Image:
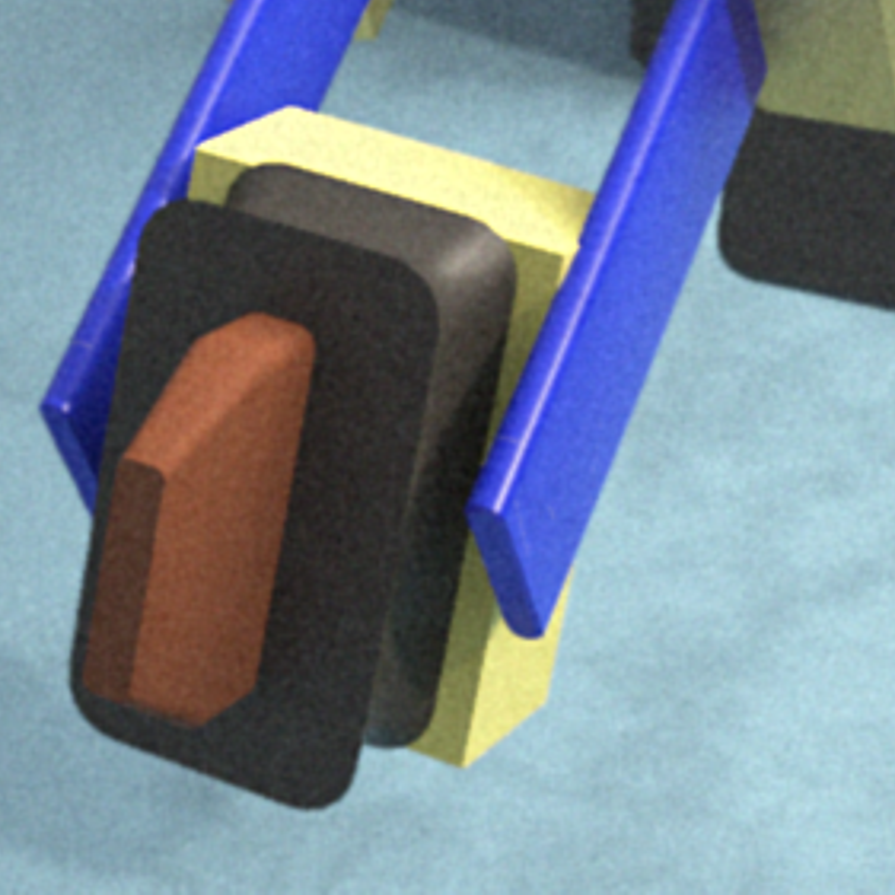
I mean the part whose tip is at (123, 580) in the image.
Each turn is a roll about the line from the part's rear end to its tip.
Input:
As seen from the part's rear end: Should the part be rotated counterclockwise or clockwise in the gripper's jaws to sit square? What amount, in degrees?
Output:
clockwise, 5°

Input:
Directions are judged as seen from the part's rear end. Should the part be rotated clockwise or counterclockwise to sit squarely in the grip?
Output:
clockwise
